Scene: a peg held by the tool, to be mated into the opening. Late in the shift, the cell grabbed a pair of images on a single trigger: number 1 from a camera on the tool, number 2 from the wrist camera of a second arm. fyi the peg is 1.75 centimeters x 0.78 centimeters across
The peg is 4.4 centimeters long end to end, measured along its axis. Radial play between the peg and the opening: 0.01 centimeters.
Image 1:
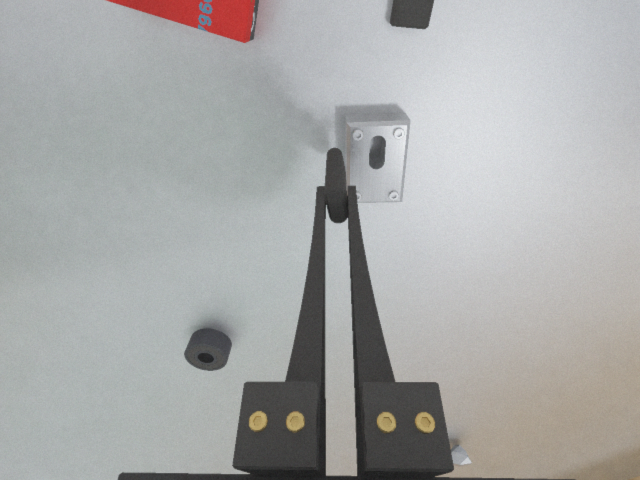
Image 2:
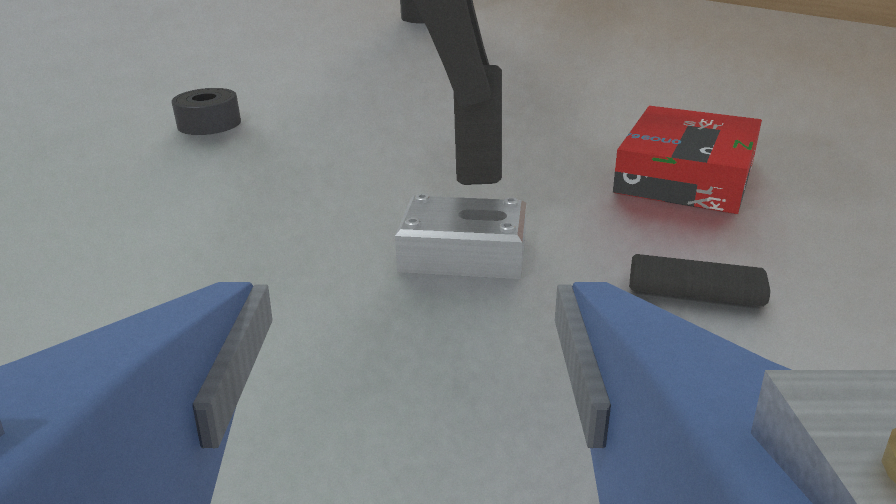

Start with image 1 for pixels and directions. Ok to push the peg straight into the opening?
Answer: Not yet. Twist the peg 10° clockwise, as seen from its rear end. Shift the peg 21.0 mm to the right. Then guide it straight in.
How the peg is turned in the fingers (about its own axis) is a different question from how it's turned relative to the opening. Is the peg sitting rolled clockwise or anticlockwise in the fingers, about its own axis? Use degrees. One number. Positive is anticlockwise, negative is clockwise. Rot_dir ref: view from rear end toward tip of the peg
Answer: +10
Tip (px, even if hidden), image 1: [336, 163]
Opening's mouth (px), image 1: [377, 152]
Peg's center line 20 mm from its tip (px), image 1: [336, 180]
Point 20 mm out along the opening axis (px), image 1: [381, 168]
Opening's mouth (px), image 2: [482, 215]
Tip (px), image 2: [479, 181]
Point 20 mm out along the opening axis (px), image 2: [482, 163]
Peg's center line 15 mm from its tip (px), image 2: [478, 144]
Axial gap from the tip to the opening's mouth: 3.7 mm
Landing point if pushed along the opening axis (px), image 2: [479, 190]
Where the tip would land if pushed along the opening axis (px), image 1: [336, 160]
